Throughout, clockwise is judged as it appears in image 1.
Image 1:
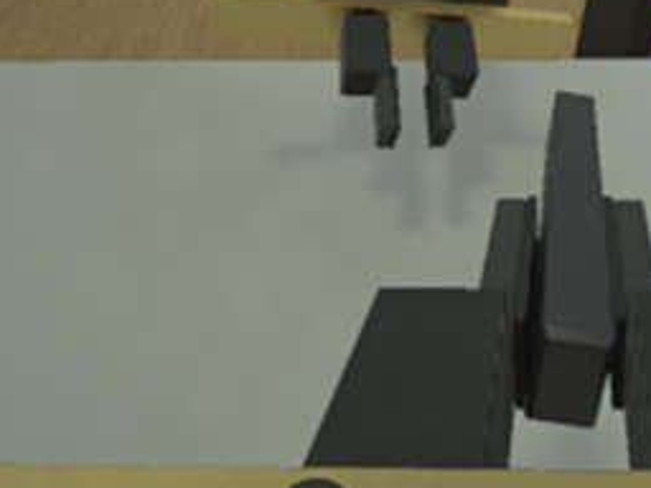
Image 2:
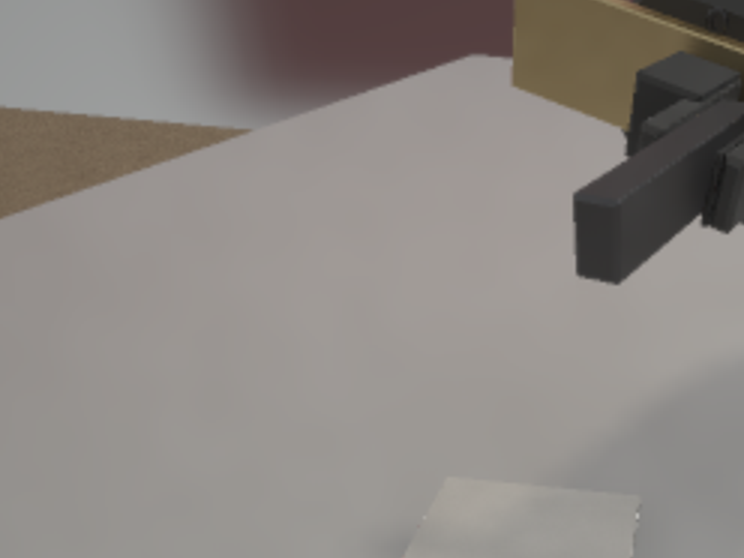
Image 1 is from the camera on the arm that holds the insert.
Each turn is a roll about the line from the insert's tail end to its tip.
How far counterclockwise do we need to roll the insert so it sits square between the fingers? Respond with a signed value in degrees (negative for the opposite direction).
+10.1
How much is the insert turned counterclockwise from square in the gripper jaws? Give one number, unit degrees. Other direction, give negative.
-10.1
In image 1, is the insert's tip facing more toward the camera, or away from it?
Away
